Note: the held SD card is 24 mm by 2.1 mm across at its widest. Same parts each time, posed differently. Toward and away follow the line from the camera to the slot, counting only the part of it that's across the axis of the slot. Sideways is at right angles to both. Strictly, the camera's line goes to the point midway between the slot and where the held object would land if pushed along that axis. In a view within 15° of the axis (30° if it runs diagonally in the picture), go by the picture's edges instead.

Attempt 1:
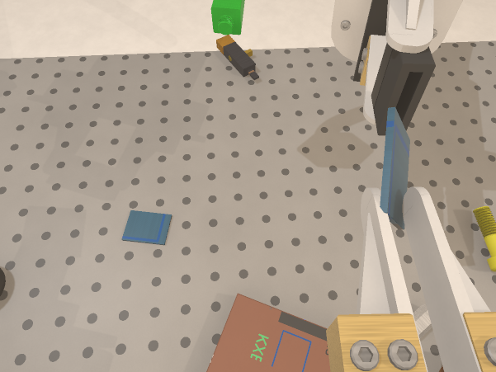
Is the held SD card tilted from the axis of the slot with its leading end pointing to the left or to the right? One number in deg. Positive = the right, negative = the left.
14
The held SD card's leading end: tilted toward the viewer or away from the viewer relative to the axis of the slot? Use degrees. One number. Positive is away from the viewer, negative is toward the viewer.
-17
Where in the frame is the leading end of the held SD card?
(400, 124)
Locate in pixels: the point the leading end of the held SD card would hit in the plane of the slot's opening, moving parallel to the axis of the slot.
(393, 96)
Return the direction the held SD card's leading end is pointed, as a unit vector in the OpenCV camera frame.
[0.16, -0.96, 0.24]

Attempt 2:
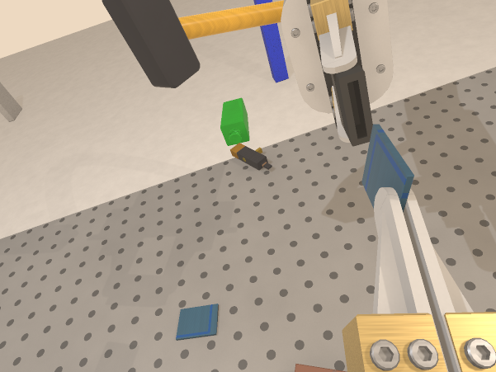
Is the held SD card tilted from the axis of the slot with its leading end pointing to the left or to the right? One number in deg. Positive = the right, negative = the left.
0
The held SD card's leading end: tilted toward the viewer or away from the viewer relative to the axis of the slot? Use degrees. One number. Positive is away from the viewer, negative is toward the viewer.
0
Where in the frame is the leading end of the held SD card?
(369, 154)
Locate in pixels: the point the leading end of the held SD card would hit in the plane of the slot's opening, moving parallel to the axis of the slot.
(352, 122)
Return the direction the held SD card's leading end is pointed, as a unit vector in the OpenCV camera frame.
[-0.01, -0.58, 0.81]

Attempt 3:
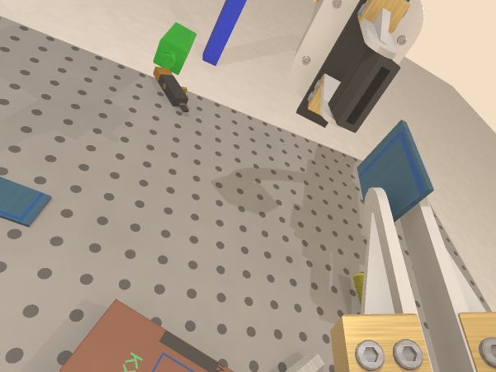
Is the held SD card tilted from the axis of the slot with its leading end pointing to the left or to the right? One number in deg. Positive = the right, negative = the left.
5
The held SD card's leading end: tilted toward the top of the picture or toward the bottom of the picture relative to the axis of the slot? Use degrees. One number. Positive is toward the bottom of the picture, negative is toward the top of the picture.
-10
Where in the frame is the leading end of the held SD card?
(379, 145)
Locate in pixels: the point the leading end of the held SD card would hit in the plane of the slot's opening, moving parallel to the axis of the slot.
(358, 110)
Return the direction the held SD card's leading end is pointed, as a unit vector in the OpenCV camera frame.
[0.07, -0.71, 0.70]

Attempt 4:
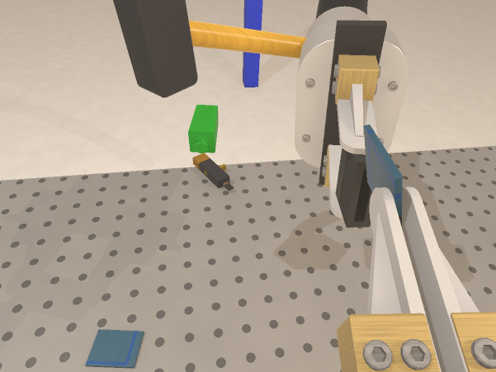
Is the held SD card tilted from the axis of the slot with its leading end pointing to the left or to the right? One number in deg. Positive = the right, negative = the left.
0
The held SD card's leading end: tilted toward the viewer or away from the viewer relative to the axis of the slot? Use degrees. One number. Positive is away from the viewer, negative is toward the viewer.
0
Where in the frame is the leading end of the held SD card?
(368, 154)
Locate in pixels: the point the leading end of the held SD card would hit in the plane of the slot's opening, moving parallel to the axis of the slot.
(368, 154)
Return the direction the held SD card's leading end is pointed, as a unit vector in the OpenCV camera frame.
[-0.01, -0.58, 0.81]

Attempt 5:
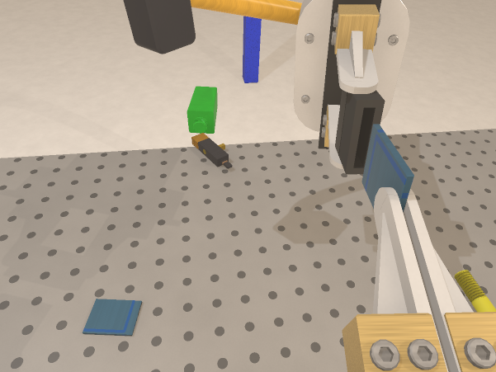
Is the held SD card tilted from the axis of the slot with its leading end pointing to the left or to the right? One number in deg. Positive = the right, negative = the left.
0
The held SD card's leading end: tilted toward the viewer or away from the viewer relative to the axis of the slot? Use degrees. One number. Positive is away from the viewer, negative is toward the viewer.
0
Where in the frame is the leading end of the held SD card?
(369, 154)
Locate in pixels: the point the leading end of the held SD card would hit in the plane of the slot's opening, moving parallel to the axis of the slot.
(361, 139)
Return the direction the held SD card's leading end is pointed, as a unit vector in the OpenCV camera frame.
[-0.01, -0.58, 0.81]

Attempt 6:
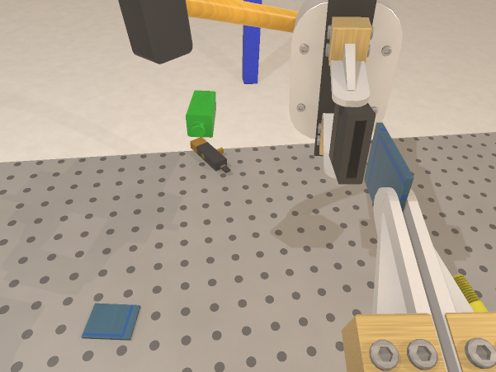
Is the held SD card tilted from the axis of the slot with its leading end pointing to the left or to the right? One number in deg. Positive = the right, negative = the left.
3
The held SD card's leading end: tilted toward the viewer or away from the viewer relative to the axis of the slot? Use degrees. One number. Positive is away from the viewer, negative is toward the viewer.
-1
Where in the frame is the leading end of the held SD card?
(372, 152)
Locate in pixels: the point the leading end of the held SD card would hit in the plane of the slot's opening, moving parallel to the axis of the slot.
(364, 137)
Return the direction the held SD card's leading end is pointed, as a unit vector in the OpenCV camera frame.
[0.02, -0.61, 0.79]

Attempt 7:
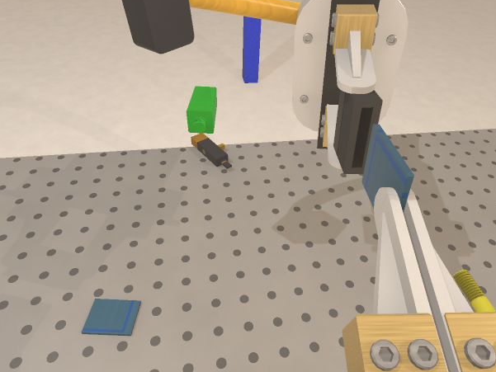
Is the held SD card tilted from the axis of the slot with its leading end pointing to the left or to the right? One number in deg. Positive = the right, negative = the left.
0
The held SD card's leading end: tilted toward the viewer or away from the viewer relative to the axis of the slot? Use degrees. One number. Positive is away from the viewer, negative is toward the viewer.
0
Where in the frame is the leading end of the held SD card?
(369, 154)
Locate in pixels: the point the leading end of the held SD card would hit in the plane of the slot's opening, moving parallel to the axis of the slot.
(361, 139)
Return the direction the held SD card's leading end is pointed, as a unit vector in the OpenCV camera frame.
[-0.01, -0.58, 0.81]

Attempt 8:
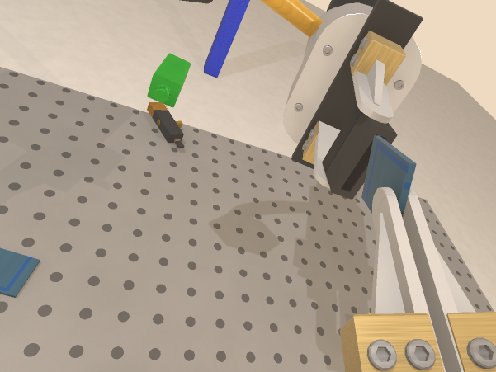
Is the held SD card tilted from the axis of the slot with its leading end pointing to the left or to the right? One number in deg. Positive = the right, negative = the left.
-5
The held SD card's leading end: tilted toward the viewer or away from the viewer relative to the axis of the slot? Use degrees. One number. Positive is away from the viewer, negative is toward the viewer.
12
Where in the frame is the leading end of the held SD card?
(370, 167)
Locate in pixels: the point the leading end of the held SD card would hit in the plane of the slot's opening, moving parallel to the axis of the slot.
(366, 159)
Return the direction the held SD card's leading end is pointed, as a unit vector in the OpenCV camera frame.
[0.01, -0.38, 0.93]
